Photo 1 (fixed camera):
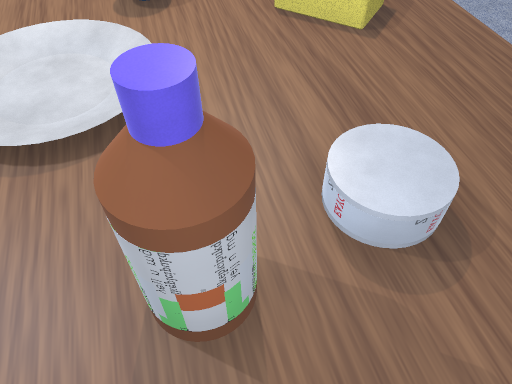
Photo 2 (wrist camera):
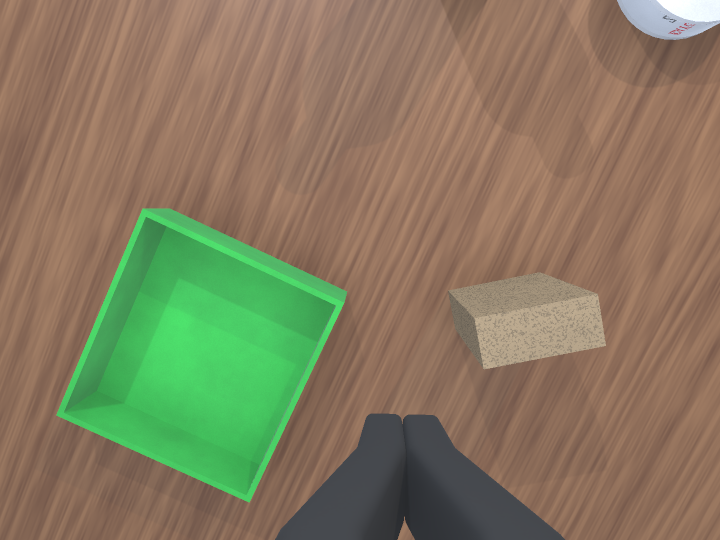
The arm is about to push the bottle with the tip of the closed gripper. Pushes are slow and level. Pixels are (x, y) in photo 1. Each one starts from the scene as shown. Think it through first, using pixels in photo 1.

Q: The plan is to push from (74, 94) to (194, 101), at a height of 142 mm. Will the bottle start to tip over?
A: Center of mass: (189, 228)
The push is 142 mm up, and the edge of the base is 33 mm past the center of mass.
Tipping takes table friction over about 0.2, and most tables have more.
Answer: Yes

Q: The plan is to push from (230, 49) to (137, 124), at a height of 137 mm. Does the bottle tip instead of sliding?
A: Center of mass: (189, 228)
The push is 137 mm up, and the edge of the base is 33 mm past the center of mass.
Tipping takes table friction over about 0.2, and most tables have more.
Answer: Yes
